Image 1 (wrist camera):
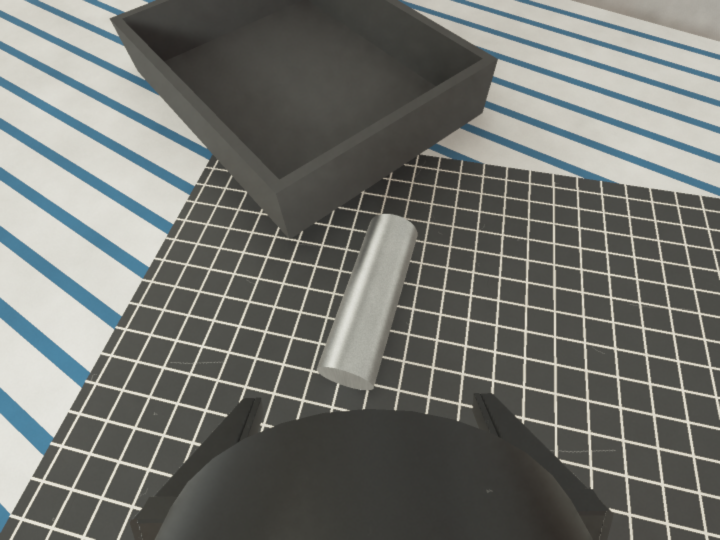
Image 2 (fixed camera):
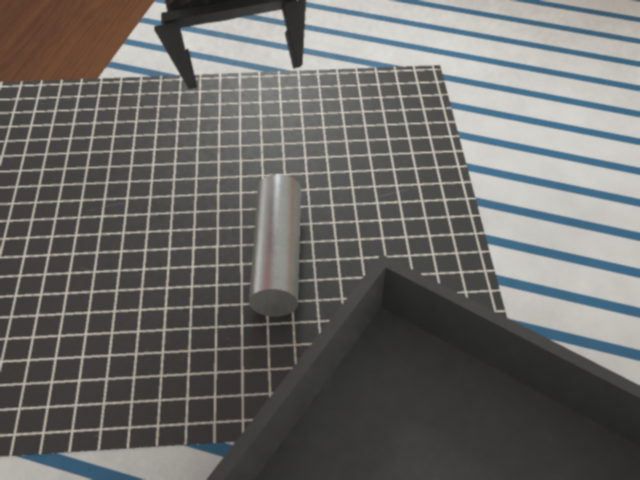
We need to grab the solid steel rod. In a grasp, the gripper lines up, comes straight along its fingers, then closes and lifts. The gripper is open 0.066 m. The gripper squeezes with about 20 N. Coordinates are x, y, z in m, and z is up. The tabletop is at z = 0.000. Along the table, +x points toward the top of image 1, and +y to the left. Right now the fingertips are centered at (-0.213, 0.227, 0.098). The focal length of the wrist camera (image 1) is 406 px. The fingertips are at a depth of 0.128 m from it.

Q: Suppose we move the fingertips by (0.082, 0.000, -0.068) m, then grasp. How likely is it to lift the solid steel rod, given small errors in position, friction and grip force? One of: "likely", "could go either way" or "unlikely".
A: unlikely
